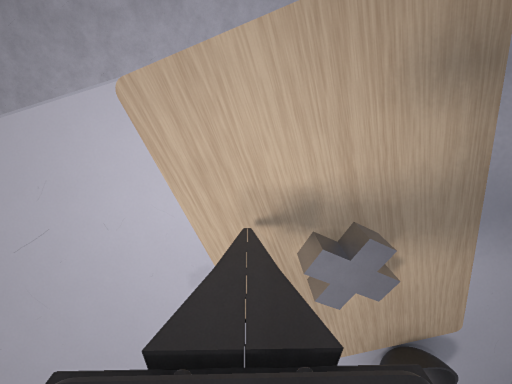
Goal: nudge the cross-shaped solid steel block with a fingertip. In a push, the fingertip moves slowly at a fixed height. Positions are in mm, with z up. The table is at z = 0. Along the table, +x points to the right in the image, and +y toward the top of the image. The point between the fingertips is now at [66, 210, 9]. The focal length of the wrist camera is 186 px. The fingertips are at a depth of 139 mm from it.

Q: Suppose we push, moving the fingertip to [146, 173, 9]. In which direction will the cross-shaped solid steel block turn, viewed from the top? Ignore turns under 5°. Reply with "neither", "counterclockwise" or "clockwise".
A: neither
